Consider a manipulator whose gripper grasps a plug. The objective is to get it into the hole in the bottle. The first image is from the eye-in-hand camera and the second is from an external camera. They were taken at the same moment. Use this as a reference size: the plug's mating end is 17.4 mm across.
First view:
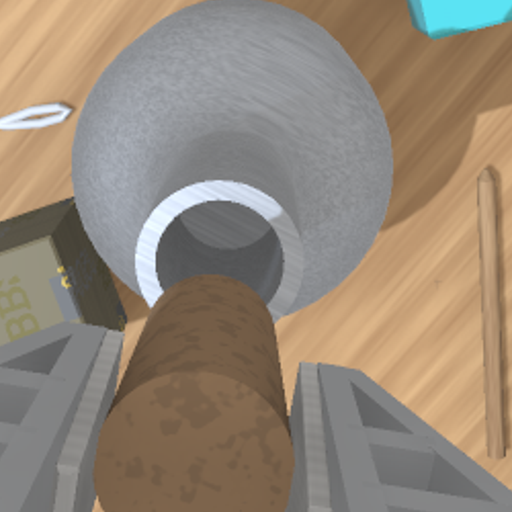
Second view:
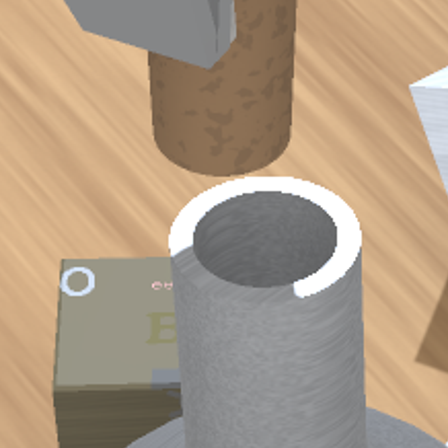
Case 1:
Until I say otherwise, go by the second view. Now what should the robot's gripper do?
Swing the plug's back end 2° to the left, pivoting on its tip. Shift the plug 4.4 mm to the right and 2.4 mm nearer to the camera. Then guide it straight in.
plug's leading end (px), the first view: (210, 338)
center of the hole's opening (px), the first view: (219, 262)
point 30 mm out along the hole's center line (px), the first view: (208, 344)
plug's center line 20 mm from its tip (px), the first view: (202, 399)
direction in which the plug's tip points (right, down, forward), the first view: [-0.01, -0.12, 0.99]
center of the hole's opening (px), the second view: (265, 238)
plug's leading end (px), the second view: (222, 130)
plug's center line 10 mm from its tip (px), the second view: (221, 66)
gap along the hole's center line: 15.3 mm
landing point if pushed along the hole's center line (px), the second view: (228, 227)
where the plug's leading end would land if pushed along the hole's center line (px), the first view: (215, 297)
